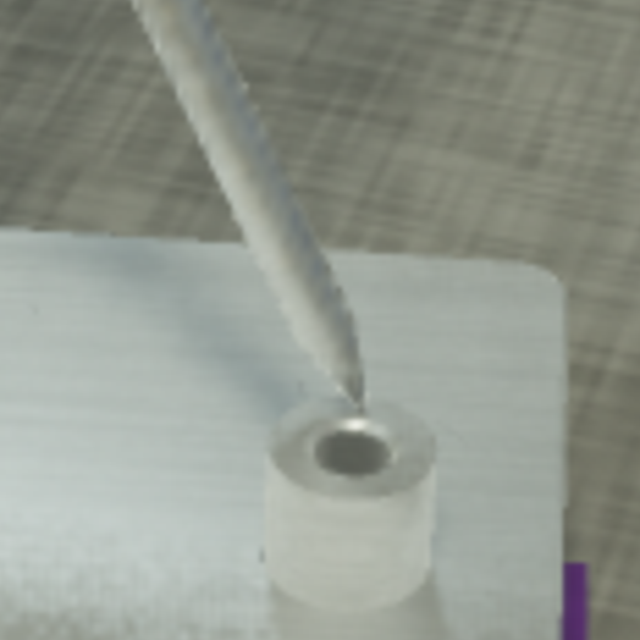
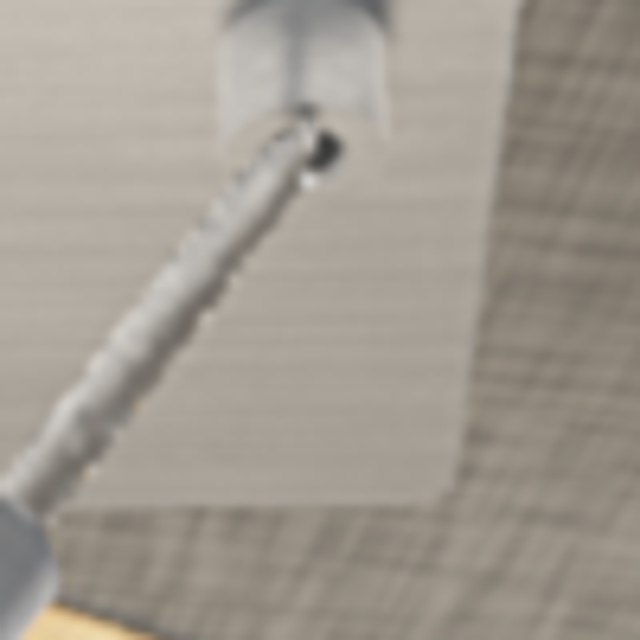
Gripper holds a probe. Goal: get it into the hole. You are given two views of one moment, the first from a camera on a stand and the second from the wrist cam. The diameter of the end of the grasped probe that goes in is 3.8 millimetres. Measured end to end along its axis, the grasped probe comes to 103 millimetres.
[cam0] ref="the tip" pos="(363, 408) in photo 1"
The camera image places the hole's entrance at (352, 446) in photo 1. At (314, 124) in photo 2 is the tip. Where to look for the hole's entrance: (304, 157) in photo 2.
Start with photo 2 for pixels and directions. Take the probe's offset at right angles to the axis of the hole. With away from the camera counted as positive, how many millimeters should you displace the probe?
3 mm
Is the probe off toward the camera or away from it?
toward
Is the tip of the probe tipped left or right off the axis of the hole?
right
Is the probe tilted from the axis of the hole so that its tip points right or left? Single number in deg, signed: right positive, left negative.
26
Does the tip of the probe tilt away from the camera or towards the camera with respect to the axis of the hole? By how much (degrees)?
13° away
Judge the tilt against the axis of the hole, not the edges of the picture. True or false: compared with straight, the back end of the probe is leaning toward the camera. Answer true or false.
true
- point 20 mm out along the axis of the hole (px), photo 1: (368, 163)
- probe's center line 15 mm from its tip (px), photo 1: (260, 193)
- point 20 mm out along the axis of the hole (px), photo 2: (311, 422)
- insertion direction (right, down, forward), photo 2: [0.06, -0.87, 0.48]
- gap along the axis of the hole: 0 mm
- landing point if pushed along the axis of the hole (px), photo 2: (314, 120)
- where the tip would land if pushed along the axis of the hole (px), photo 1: (363, 412)
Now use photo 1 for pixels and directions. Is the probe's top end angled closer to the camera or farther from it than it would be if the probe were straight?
It's angled farther from the camera.
